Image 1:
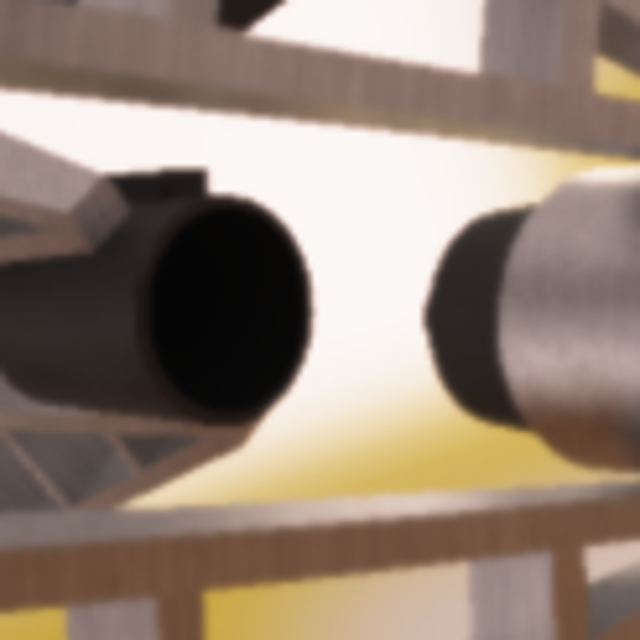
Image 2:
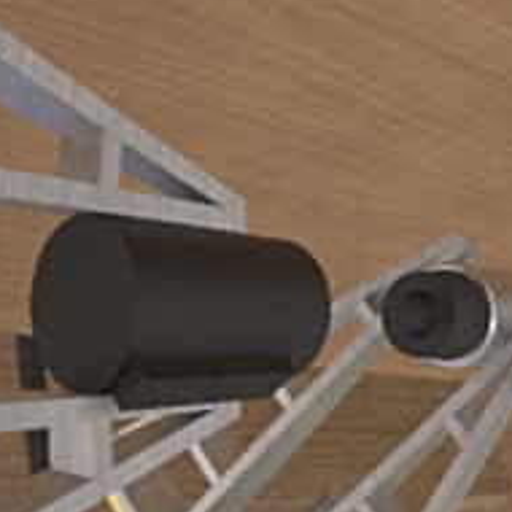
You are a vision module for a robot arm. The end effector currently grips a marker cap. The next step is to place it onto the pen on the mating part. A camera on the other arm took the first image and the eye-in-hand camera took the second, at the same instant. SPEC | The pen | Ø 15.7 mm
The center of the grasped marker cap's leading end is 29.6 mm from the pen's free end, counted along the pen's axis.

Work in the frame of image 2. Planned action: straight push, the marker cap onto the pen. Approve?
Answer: Yes. It's lined up and straight, so push it straight on.
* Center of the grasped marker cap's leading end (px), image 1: (229, 310)
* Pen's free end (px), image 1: (446, 316)
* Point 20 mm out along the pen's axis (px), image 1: (292, 312)
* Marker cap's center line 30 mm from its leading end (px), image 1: (72, 305)
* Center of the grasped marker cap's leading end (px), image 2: (276, 309)
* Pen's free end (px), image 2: (396, 313)
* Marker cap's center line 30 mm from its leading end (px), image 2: (98, 303)
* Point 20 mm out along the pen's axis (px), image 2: (320, 311)
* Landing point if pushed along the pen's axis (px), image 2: (396, 313)
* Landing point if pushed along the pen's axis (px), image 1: (446, 316)
